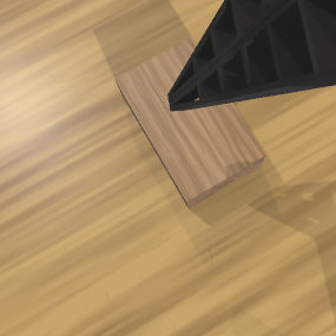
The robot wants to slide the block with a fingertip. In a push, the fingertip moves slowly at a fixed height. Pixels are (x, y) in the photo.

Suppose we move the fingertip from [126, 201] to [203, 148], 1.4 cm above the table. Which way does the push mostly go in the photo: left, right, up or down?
right

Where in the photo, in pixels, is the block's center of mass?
[190, 123]

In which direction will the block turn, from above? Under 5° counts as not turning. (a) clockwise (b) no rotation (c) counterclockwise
c
